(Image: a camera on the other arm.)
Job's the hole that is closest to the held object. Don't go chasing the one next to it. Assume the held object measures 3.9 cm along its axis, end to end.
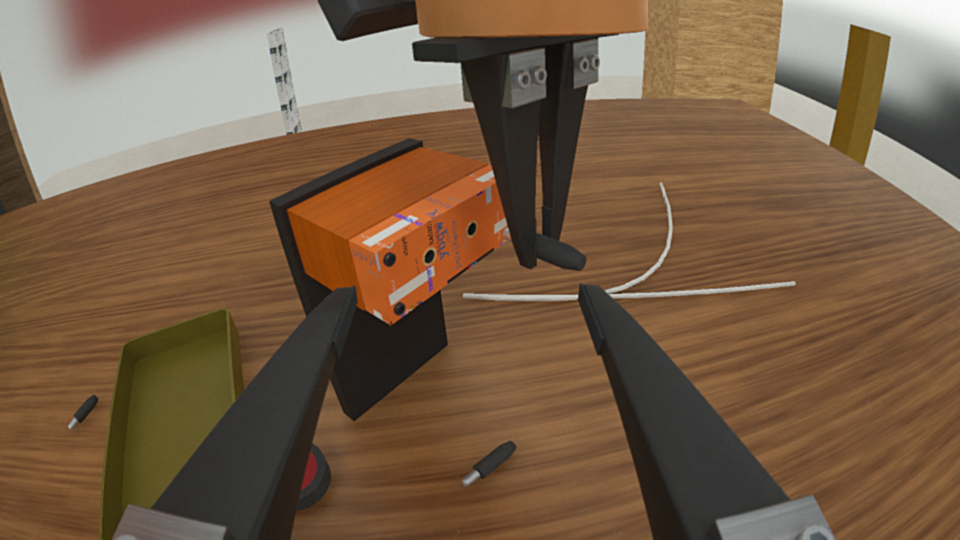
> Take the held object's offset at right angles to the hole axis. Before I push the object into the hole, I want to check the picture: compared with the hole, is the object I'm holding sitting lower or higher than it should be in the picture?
higher
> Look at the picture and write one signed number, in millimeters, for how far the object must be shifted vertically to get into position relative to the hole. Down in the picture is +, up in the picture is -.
+3.4 mm
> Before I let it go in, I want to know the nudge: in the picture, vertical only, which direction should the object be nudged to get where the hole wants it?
Down
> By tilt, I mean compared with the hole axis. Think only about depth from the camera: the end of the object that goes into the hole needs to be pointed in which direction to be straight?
Toward the camera
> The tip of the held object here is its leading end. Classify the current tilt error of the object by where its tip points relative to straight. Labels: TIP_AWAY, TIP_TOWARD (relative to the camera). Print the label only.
TIP_AWAY
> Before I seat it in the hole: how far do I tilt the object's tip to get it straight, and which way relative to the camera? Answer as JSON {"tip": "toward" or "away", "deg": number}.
{"tip": "toward", "deg": 4}
